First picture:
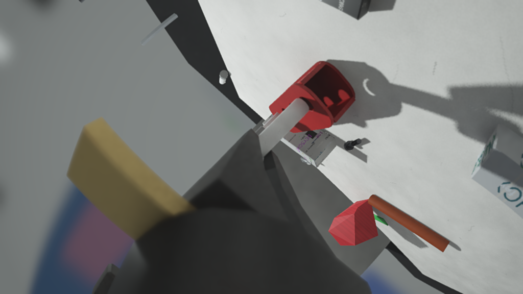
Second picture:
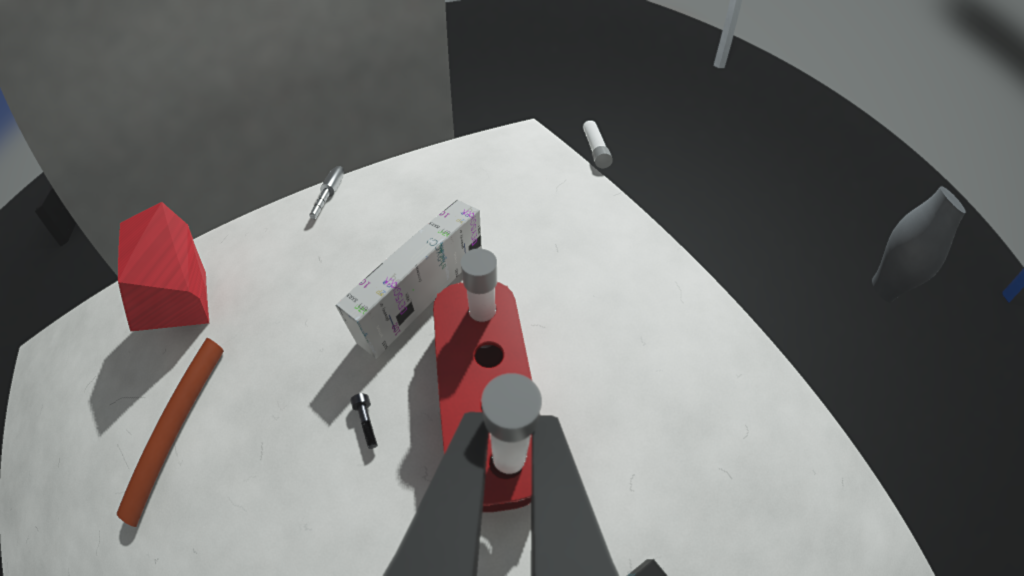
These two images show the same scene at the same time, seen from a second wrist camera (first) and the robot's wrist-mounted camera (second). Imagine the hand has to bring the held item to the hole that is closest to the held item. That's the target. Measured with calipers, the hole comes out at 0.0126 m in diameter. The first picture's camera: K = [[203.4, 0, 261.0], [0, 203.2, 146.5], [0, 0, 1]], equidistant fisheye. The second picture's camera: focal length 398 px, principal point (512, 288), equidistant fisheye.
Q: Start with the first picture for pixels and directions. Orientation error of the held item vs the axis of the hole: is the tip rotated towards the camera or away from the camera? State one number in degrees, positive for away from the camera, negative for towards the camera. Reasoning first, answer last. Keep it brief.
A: If it were straight, the held item would be seen about 68° from end-on
It's seen about 68° from end-on
Its tail end leans 68 - 68 = 0°
So: 0
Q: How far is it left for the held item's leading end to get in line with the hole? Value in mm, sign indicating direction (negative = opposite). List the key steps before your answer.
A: Tip at (303, 104), hole at (306, 104)
Gap along the axis ≈ 1.5 mm
Pushed straight in, it lands at (304, 102)
Its miss has a component of 2.3 px left
Scale that way ≈ 1.48 px/mm
Offset = 2.3 / 1.48 = 1.6 mm
So: -1.6
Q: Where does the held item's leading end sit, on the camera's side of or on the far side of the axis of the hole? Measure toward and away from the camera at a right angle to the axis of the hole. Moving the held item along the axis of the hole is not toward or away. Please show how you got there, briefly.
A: The first picture: tip at (303, 104), hole at (306, 104)
The second picture: tip at (509, 458), hole at (505, 462)
Let g be the gap along the axis, d the offset away from the first picture's camera, and s the offset to the right in the first picture
s ≈ -1.6 mm
In the first picture it looks 1.7 mm out along the axis: 0.92 g + 0.39 d = 1.7
In the second picture it looks 1.6 mm out along the axis: 0.23 g + 0.93 d - 0.28 s = 1.6
Solving: g = 1.5 mm, d = 0.9 mm
So: far side
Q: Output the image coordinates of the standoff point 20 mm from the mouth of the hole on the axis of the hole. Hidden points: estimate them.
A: (286, 124)
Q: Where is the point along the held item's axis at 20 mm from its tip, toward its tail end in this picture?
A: (283, 124)
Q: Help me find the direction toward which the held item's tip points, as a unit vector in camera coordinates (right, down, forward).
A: [0.70, -0.70, 0.10]
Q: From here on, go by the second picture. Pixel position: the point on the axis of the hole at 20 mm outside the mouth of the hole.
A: (506, 449)
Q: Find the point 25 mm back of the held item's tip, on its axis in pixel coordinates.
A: (510, 439)
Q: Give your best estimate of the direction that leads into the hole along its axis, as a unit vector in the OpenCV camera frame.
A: [-0.02, 0.62, 0.78]
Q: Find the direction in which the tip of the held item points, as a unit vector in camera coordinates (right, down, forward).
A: [-0.02, 0.62, 0.78]
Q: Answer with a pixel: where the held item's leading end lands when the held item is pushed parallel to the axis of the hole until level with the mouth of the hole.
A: (509, 459)
